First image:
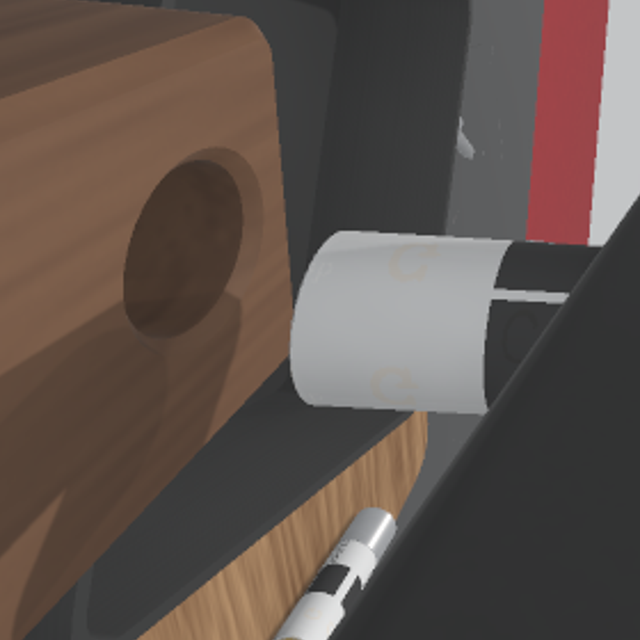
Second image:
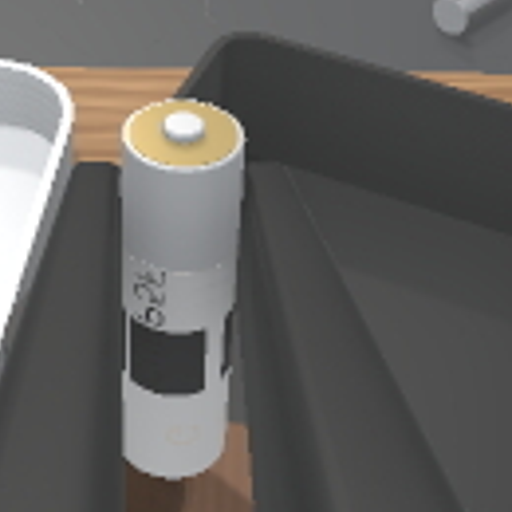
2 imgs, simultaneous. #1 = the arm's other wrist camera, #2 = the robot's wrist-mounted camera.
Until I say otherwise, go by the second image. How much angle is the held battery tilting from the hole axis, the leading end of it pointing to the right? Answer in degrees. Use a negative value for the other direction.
1

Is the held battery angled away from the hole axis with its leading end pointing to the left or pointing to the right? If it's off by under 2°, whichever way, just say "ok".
ok

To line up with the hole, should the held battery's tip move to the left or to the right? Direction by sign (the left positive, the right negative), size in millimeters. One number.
5

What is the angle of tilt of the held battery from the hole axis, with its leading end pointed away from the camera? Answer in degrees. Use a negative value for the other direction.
-4

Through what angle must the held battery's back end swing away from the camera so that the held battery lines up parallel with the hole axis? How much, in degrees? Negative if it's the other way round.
-4
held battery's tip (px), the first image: (328, 315)
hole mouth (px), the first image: (202, 249)
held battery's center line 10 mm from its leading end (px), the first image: (446, 322)
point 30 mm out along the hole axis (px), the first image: (555, 288)
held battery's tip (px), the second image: (171, 438)
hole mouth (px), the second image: (132, 484)
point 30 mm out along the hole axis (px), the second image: (139, 333)
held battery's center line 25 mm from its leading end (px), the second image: (176, 296)
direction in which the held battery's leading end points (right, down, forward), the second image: [-0.01, 0.85, 0.52]
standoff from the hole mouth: 11 mm
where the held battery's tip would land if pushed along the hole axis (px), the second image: (167, 488)
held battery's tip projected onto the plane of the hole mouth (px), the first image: (206, 301)

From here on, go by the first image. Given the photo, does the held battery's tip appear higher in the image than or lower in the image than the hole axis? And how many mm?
4 mm lower

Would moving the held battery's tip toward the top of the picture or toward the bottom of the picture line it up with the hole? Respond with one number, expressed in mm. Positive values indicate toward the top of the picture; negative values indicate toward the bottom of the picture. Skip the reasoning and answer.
4
